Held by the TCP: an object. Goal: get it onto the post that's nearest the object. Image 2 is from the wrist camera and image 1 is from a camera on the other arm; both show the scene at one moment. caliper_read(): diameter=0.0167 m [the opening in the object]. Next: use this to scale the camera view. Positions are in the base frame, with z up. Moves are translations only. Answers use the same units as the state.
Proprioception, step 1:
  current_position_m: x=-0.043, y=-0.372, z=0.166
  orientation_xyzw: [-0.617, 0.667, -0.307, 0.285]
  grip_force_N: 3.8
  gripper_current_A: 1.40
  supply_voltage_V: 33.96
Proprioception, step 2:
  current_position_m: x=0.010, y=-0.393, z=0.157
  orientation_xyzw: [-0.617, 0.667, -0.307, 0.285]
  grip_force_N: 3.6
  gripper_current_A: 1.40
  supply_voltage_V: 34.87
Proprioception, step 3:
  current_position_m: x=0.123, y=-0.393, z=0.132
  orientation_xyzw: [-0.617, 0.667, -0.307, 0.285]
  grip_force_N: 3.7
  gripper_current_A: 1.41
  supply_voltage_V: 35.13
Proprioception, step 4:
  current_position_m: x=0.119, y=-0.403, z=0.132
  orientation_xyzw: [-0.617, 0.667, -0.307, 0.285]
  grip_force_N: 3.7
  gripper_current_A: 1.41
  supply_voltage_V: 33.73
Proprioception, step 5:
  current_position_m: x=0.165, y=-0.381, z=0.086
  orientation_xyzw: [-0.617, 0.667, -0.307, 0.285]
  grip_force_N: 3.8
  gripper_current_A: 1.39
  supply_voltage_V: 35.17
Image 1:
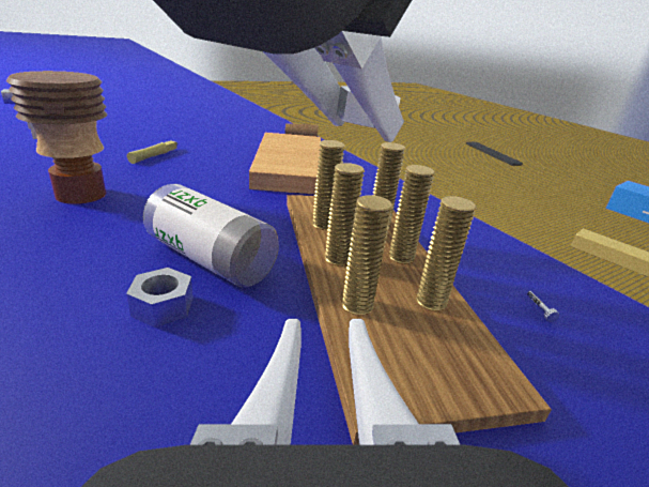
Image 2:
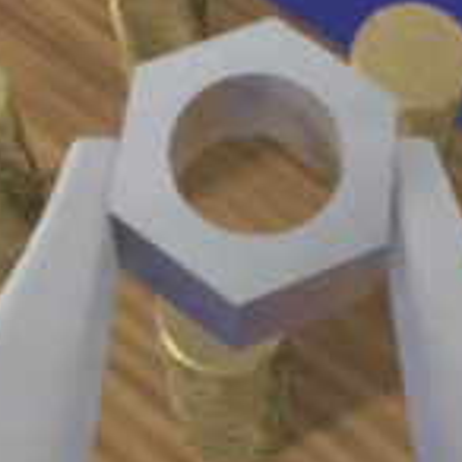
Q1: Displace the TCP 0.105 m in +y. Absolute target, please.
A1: x=0.165, y=-0.276, z=0.086
